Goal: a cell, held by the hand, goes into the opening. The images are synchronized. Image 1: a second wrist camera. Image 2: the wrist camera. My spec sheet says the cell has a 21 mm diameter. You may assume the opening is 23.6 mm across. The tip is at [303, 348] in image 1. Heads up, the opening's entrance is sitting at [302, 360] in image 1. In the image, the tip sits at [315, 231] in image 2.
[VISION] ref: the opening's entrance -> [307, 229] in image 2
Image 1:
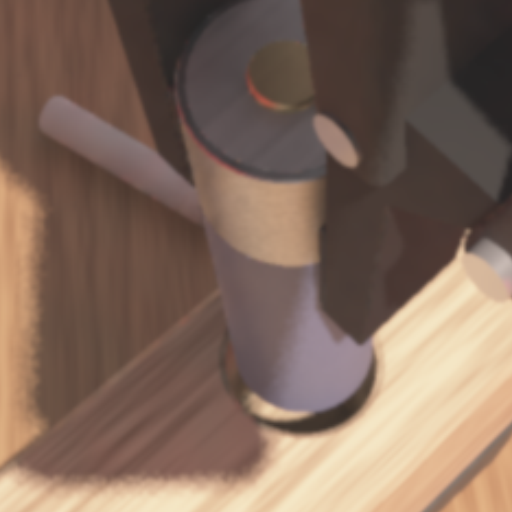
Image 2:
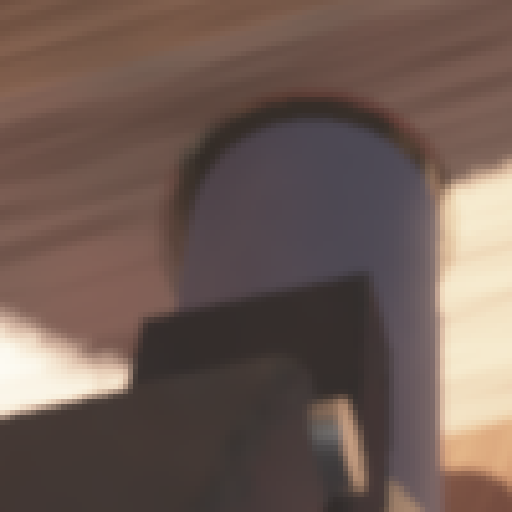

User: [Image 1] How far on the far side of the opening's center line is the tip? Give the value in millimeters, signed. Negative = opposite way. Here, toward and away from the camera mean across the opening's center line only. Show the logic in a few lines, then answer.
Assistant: Image 1: tip at [303, 348], opening at [302, 360]
Image 2: tip at [315, 231], opening at [307, 229]
Let g be the gap along the axis, d the offset away from image 1's camera, and s the offset to the right in image 1
s ≈ -0.1 mm
In image 1 it looks 1.9 mm out along the axis: 0.41 g + 0.91 d = 1.9
In image 2 it looks 0.3 mm out along the axis: 0.43 g - 0.63 d + 0.64 s = 0.3
Solving: g = 2.4 mm, d = 1.0 mm
Final answer: 1.0
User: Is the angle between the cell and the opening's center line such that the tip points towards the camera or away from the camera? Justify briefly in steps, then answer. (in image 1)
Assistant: Tip at [303, 348]
50 mm back along its center line: [293, 186]
If it were straight, that would be at [330, 160]
The difference has a component of 30.4 px towards the camera
At about 7.74 px/mm, that's 30.4 / 7.74 = 3.9 mm
Its back end leans asin(3.9 / 50) = 4° that way, so its tip points away from the camera
Final answer: away
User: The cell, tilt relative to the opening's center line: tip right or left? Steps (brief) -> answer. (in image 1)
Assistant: Tip at [303, 348]
50 mm back along its center line: [293, 186]
If it were straight, that would be at [330, 160]
The difference has a component of 33.4 px left
At about 9.02 px/mm, that's 33.4 / 9.02 = 3.7 mm
Its back end leans asin(3.7 / 50) = 4° that way, so its tip points right
Final answer: right
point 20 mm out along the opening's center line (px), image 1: [311, 301]
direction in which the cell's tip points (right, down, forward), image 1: [-0.03, 0.25, 0.97]
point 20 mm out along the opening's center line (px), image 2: [325, 338]
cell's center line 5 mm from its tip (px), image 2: [313, 258]
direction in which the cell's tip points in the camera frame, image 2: [0.02, -0.44, 0.90]
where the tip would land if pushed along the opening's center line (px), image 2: [313, 220]
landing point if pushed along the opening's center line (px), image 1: [302, 354]
